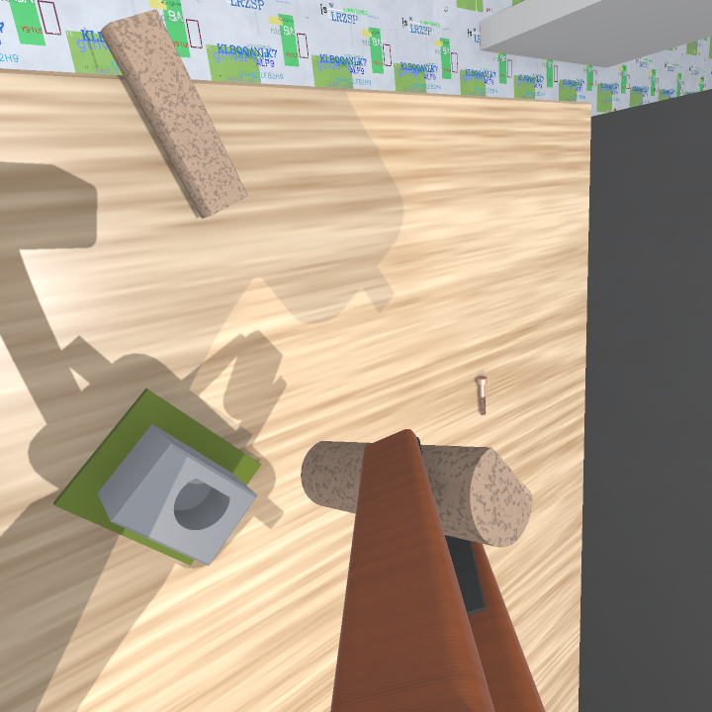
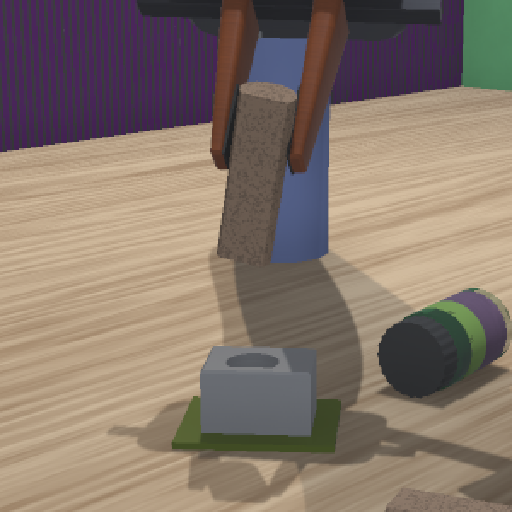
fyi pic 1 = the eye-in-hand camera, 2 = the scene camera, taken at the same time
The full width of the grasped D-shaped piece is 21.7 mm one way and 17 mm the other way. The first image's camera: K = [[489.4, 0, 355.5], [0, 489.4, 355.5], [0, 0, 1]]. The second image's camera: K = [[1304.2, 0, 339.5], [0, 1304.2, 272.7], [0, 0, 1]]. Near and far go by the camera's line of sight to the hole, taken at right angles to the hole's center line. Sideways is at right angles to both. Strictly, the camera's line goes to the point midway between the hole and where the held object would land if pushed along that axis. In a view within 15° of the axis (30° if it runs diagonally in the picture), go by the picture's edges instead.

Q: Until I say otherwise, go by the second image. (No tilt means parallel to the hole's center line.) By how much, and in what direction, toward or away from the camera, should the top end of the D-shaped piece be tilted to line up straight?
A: 14° away from the camera
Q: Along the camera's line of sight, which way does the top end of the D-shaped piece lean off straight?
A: Toward the camera
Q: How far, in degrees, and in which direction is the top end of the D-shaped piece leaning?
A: 8° to the right
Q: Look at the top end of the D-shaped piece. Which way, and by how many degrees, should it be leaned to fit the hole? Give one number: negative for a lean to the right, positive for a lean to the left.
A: +8°
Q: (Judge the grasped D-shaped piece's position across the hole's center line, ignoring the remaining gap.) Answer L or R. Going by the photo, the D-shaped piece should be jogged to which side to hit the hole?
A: R
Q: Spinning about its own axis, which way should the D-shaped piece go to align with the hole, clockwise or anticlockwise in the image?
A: It should go anticlockwise.
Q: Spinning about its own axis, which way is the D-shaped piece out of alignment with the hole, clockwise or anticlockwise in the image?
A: It's out clockwise.
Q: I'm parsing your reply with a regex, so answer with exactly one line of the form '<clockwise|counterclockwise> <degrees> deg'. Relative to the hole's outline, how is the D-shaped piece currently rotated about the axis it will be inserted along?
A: clockwise 7 deg
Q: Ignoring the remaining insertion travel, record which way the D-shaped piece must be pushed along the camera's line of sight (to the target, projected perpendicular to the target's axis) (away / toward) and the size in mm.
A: Away, 36.6 mm
